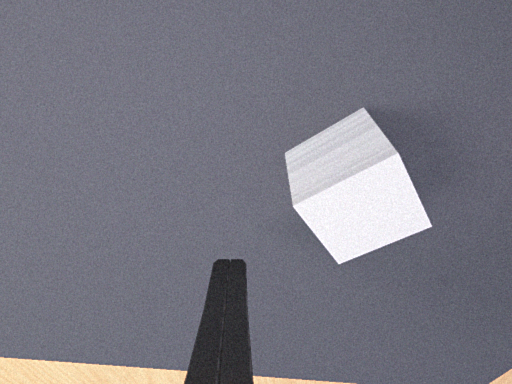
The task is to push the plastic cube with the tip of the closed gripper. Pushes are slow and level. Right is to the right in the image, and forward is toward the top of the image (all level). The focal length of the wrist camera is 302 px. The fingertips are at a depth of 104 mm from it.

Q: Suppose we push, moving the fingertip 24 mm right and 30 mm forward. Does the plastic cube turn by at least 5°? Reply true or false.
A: true
